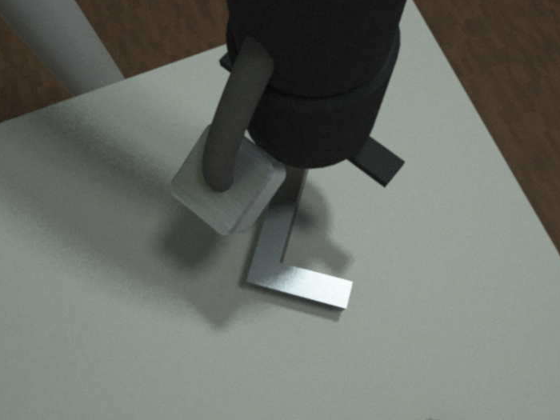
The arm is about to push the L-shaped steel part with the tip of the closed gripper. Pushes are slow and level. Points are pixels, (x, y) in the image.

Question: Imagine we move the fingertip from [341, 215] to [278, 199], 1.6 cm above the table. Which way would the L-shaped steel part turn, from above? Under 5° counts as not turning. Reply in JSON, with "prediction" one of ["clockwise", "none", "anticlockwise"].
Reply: {"prediction": "anticlockwise"}
